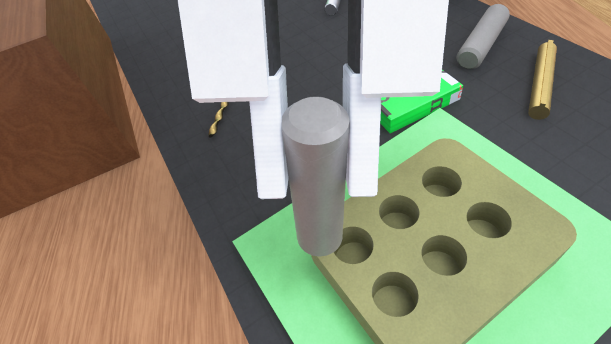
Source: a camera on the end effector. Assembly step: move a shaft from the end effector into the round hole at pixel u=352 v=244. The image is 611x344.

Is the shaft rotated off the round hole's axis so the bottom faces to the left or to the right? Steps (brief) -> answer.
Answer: Bottom at x=319, y=237
50 mm back along its center line: x=315, y=119
If it were straight, that would be at x=291, y=122
The difference has a component of 24.2 px to the right
At about 4.88 px/mm, that's 24.2 / 4.88 = 5.0 mm
Its rear end leans asin(5.0 / 50) = 6° that way, so its bottom points to the left
=> left
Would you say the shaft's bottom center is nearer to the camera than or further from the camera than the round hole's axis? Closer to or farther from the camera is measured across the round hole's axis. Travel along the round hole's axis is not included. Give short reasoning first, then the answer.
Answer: Bottom at x=319, y=237, round hole at x=352, y=244
Gap along the axis ≈ 20.4 mm
Pushed straight in, it lands at x=326, y=265
Its miss has a component of 16.1 px nearer to the camera
Scale that way ≈ 2.61 px/mm
Offset = 16.1 / 2.61 = 6.2 mm
=> nearer
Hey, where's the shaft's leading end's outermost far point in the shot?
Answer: x=317, y=223
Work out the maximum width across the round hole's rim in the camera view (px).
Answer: 41 px
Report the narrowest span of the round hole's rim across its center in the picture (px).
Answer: 37 px
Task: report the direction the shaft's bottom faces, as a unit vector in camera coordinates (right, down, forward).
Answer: [0.04, 0.64, 0.77]
